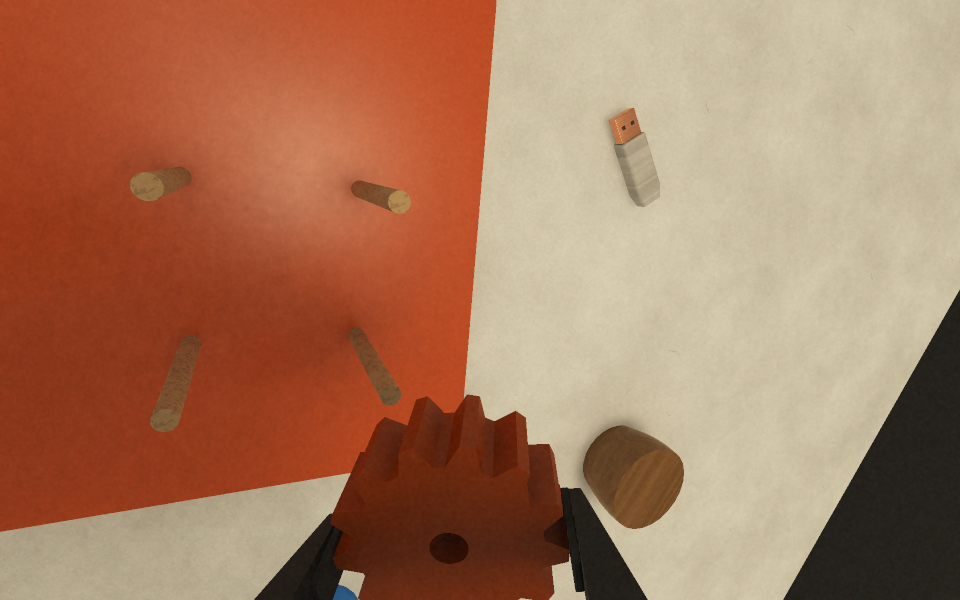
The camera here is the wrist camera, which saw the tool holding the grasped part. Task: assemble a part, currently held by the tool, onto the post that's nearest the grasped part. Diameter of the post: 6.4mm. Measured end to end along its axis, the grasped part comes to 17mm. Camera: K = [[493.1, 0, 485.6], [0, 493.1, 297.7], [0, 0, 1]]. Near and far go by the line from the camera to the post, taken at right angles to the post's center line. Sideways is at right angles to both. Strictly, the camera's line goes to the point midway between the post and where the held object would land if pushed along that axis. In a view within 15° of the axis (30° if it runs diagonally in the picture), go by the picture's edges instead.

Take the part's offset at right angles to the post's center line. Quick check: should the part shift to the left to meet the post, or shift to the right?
It should shift to the left.

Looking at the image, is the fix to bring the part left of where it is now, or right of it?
The fix is to bring it left.

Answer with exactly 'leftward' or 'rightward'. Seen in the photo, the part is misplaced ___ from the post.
rightward

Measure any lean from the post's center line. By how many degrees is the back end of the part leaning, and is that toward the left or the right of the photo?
25°, toward the left.

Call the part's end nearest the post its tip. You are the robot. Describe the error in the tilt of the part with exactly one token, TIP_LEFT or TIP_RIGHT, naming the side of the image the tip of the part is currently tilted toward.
TIP_RIGHT

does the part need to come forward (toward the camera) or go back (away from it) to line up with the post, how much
back, 2.6 mm
